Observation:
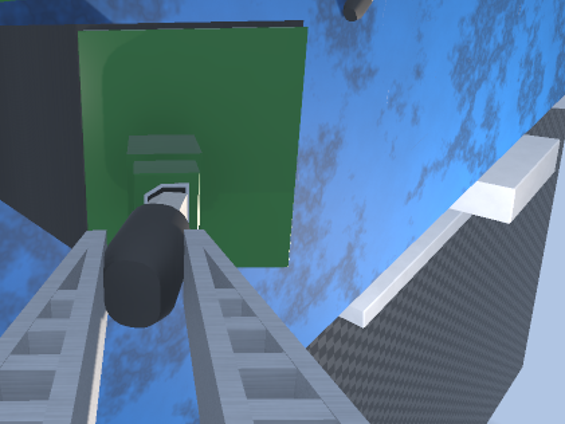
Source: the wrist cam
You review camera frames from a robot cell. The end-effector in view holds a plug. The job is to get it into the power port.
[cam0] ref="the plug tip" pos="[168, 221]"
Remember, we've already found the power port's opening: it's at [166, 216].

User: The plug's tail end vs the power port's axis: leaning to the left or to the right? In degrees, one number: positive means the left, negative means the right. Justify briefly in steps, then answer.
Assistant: Leading end at [168, 221]
30 mm back along its center line: [138, 280]
If it were straight, that would be at [176, 281]
The difference has a component of 37.3 px to the left
At about 5.09 px/mm, that's 37.3 / 5.09 = 7.3 mm
Its tail end leans asin(7.3 / 30) = 14° that way, so its leading end points to the right
Answer: 14
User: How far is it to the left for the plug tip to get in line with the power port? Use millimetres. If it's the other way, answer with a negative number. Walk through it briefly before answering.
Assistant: Leading end at [168, 221], power port at [166, 216]
Gap along the axis ≈ 7.3 mm
Pushed straight in, it lands at [167, 211]
Its miss has a component of 1.1 px to the right
Scale that way ≈ 3.72 px/mm
Offset = 1.1 / 3.72 = 0.3 mm
Answer: 0.3
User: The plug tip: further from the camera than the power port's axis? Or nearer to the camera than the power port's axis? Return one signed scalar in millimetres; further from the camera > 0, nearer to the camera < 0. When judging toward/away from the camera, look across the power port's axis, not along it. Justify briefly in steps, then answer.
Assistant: Leading end at [168, 221], power port at [166, 216]
Gap along the axis ≈ 7.3 mm
Pushed straight in, it lands at [167, 211]
Its miss has a component of 5.3 px nearer to the camera
Scale that way ≈ 3.46 px/mm
Offset = 5.3 / 3.46 = 1.5 mm
Answer: -1.5
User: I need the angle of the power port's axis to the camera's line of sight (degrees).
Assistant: 22
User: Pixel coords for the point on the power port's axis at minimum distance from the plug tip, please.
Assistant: [168, 227]
